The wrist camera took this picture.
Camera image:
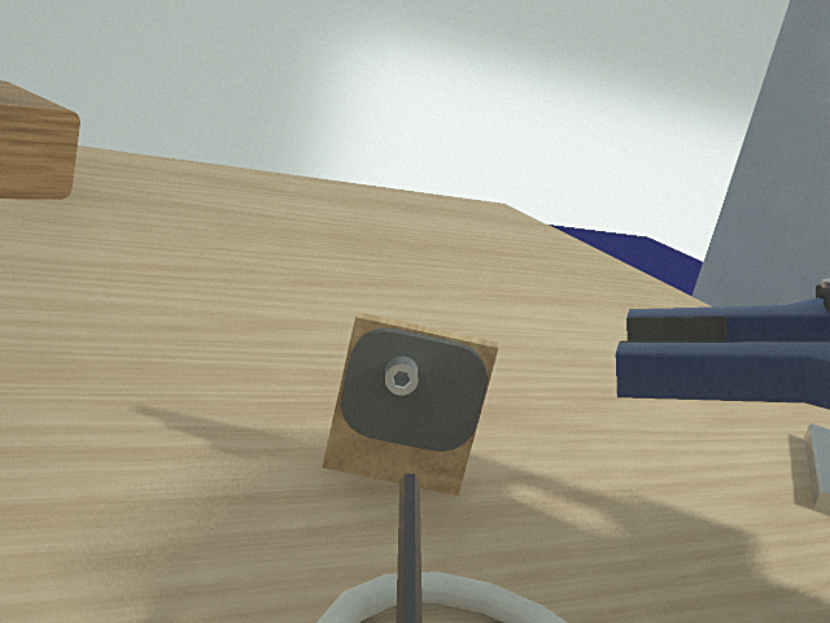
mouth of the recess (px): (401, 379)
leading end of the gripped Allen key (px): (409, 480)
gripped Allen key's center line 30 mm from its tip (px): (409, 579)
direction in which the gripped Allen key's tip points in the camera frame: [0.00, -0.30, 0.96]
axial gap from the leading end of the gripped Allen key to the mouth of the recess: 51.4 mm
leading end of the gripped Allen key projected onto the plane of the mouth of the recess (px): (410, 374)

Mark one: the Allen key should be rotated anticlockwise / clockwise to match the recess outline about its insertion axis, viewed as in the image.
clockwise

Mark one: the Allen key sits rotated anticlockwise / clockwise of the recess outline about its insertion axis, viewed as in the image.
anticlockwise

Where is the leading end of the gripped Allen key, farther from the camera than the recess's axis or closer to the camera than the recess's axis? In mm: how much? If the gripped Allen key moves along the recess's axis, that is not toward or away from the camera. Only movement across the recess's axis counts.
closer, 1.4 mm

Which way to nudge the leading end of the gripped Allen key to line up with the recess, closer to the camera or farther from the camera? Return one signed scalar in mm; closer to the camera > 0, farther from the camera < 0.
-1.4
